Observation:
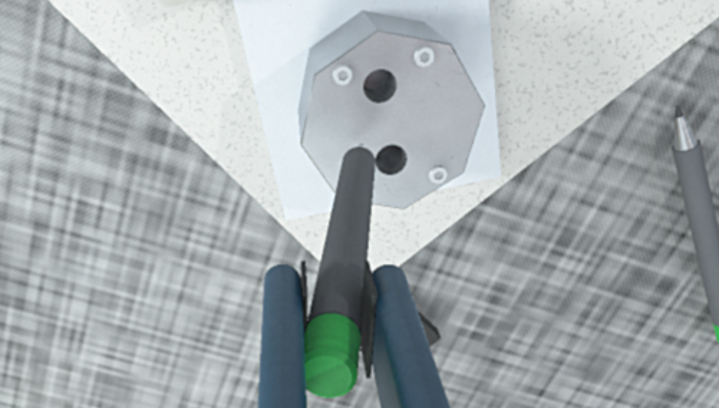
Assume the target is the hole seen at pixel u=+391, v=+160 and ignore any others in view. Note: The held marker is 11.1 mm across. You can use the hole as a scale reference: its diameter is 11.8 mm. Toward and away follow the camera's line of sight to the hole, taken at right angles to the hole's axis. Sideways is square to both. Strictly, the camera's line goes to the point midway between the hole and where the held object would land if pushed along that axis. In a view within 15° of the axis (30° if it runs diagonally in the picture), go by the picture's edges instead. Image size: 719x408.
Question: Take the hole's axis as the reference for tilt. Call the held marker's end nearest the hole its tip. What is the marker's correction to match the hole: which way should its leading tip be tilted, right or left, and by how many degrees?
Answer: Left, 8 degrees
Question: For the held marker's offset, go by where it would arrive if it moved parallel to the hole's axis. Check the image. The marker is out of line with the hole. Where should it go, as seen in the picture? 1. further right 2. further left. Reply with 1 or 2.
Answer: 1
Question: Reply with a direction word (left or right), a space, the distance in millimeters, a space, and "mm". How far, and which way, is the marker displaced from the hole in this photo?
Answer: left 8 mm
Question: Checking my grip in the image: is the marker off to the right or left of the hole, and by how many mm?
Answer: Left, 8 mm
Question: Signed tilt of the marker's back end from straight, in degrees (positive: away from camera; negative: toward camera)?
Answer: -3°
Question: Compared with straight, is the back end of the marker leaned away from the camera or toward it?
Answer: Toward the camera
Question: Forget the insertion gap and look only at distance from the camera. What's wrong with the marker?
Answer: Too close to the camera.
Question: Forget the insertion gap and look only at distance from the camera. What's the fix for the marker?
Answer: Move it away from the camera.
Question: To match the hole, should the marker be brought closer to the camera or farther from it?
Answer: Farther
